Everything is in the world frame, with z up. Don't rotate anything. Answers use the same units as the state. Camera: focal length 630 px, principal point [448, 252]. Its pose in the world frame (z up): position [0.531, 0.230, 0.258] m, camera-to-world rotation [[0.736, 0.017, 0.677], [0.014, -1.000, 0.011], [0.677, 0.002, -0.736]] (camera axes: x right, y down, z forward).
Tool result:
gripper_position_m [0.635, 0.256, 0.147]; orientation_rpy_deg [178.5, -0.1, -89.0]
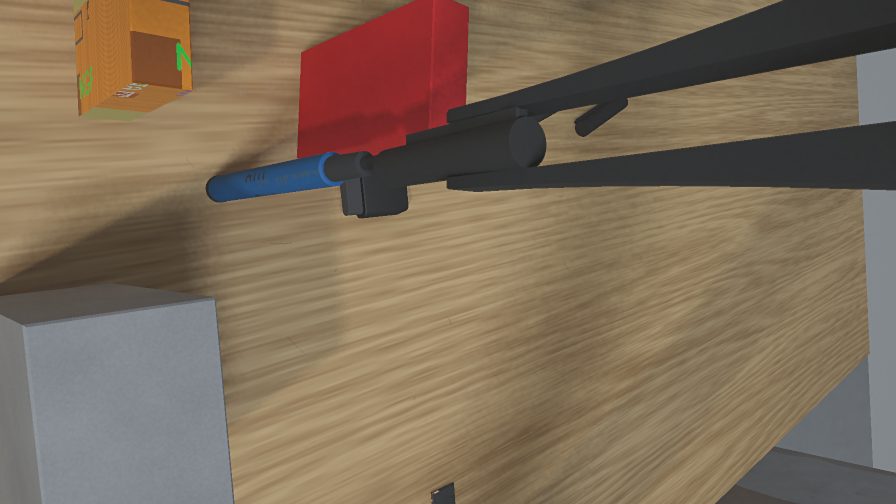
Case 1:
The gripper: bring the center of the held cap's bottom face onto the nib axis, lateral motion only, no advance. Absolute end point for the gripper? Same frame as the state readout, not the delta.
[0.635, 0.259, 0.147]
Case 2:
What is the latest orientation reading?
[178.5, -0.1, -89.0]
